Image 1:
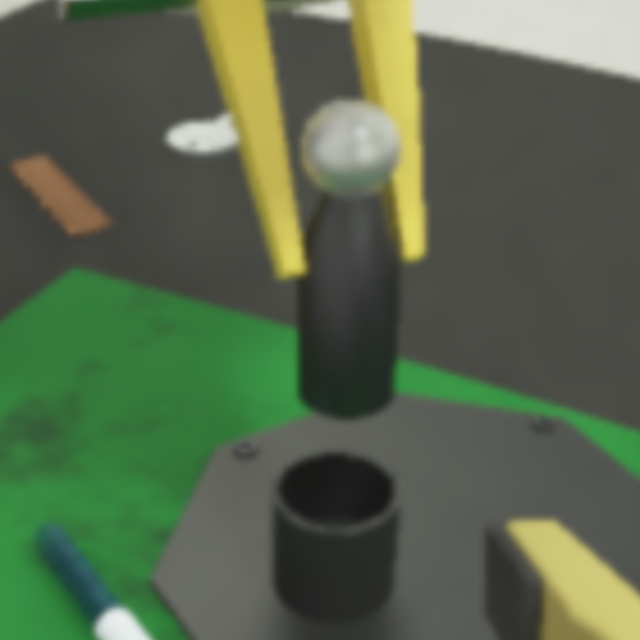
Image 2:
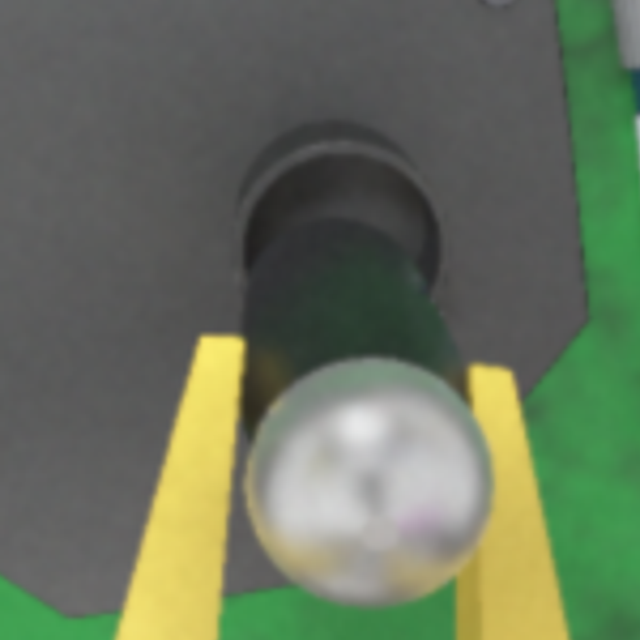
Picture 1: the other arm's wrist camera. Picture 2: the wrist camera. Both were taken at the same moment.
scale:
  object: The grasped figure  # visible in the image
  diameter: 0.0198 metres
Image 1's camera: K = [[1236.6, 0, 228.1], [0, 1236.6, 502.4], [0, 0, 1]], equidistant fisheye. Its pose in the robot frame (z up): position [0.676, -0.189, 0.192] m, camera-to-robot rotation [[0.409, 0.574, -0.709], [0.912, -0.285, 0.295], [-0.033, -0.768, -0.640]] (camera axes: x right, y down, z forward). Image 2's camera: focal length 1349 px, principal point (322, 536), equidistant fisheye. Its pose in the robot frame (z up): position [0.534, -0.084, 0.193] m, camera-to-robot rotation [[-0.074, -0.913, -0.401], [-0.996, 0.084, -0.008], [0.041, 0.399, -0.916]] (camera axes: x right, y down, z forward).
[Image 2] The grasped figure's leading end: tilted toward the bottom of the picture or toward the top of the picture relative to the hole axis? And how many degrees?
0°
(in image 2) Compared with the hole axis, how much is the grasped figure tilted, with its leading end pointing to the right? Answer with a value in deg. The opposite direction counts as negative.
0
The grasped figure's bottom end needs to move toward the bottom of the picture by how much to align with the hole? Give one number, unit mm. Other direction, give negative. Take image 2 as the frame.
-1.4
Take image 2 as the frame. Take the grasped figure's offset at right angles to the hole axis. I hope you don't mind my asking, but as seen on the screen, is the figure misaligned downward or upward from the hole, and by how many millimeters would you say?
Downward, 1.4 mm
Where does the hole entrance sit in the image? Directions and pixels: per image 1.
(336, 488)
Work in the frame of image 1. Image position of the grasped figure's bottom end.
(345, 392)
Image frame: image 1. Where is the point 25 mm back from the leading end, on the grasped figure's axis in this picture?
(348, 283)
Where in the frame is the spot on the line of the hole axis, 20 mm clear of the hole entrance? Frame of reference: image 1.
(338, 411)
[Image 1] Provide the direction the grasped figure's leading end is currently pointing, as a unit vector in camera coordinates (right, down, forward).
[0.03, 0.77, 0.64]
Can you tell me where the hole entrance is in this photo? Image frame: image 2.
(342, 251)
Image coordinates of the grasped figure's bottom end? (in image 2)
(334, 306)
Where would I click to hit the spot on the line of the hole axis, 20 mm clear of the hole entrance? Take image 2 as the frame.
(352, 287)
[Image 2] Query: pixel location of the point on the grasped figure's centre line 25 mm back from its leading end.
(347, 372)
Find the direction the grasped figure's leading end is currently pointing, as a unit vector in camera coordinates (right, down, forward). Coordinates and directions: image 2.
[-0.04, -0.40, 0.92]
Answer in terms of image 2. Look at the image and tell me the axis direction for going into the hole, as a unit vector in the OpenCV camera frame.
[-0.04, -0.40, 0.92]
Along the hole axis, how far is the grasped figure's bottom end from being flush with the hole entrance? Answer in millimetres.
23.1 mm
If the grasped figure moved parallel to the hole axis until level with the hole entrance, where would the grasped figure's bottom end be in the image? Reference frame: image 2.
(325, 262)
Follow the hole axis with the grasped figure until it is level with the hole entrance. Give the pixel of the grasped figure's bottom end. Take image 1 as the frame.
(343, 482)
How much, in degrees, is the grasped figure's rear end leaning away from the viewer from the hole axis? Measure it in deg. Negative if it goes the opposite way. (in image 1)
0
